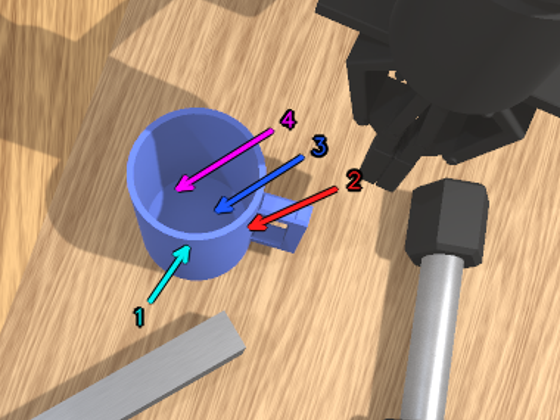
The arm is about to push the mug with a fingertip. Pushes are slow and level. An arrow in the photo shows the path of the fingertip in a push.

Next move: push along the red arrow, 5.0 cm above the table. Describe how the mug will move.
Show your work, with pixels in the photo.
The push goes from (335, 189) to (251, 227).
In the photo, it goes mostly left.
The center of mass is at (206, 209). Projected to the push's height, it's at (207, 200).
The push's line passes below the center of mass.
Pushing left, below the center of mass, turns it clockwise.
Answer: It slides, and turns clockwise by about 30° (seen from above).
